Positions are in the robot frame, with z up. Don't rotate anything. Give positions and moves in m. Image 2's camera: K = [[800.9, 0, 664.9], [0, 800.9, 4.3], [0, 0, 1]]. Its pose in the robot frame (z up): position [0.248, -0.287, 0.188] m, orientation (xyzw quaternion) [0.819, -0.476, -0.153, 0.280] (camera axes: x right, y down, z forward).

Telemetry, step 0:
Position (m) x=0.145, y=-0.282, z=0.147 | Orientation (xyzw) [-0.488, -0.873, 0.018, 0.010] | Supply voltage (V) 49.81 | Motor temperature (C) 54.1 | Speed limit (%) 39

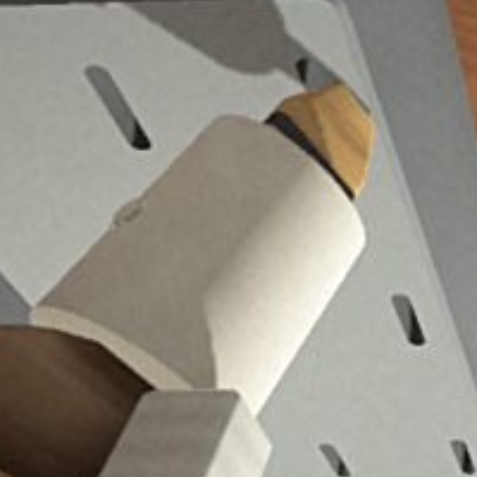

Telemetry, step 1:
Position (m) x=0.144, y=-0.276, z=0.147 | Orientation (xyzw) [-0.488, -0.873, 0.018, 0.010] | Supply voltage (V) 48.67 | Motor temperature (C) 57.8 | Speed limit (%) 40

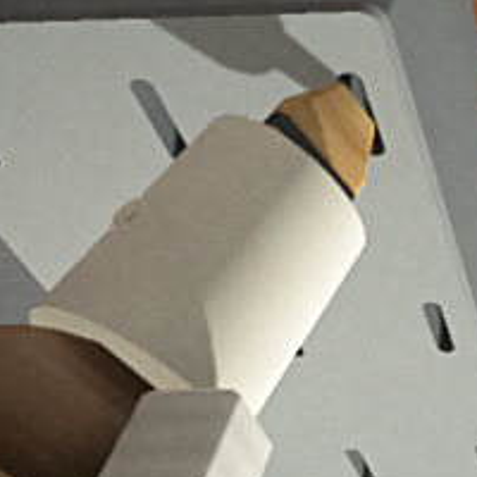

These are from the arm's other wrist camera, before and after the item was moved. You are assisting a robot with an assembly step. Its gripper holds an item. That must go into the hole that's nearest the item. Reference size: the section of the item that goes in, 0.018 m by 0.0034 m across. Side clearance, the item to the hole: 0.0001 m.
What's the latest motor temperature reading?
57.8 C
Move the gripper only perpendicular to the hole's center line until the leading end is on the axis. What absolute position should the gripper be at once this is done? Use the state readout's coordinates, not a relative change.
x=0.141, y=-0.278, z=0.147
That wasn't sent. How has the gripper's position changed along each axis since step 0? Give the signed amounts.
x=-0.001, y=0.006, z=0.000
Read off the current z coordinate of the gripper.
0.147 m
